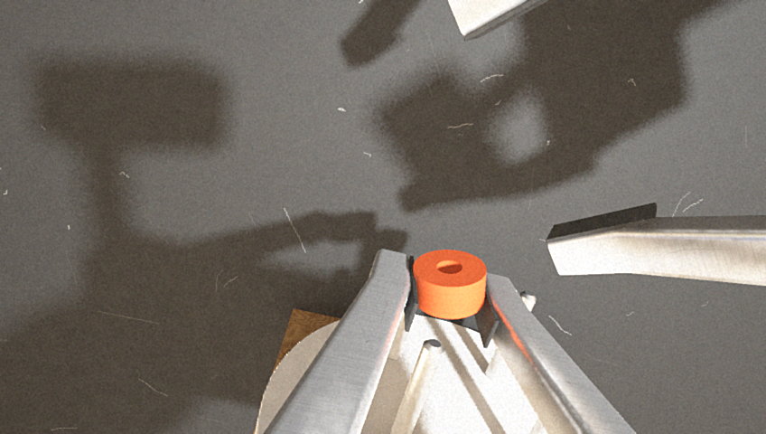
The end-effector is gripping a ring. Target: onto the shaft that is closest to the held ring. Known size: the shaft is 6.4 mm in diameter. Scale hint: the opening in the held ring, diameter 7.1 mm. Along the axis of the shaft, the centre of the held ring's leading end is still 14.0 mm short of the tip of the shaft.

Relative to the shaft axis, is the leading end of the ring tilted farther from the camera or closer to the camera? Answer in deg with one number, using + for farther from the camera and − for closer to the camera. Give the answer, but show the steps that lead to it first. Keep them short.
Leading end at (448, 297)
10 mm back along its center line: (449, 267)
If it were straight, that would be at (459, 268)
The difference has a component of 1.8 px closer to the camera
At about 1.54 px/mm, that's 1.8 / 1.54 = 1.2 mm
Its tail end leans asin(1.2 / 10) = 7° that way, so its leading end points farther from the camera
Answer: +7
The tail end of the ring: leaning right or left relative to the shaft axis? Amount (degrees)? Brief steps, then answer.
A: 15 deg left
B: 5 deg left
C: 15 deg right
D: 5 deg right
Leading end at (448, 297)
10 mm back along its center line: (449, 267)
If it were straight, that would be at (459, 268)
The difference has a component of 9.5 px left
At about 3.68 px/mm, that's 9.5 / 3.68 = 2.6 mm
Its tail end leans asin(2.6 / 10) = 15° that way, so its leading end points right
Answer: A
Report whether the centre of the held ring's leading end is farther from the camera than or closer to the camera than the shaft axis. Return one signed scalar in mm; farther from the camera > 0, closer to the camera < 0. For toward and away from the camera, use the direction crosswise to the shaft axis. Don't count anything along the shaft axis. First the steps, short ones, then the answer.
Leading end at (448, 297), shaft at (435, 343)
Gap along the axis ≈ 14.0 mm
Pushed straight on, it lands at (433, 336)
Its miss has a component of 5.4 px farther from the camera
Scale that way ≈ 1.97 px/mm
Offset = 5.4 / 1.97 = 2.7 mm
Answer: +2.7
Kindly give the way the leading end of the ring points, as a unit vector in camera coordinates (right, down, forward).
[0.03, 0.91, 0.41]
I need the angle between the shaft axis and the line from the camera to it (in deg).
55
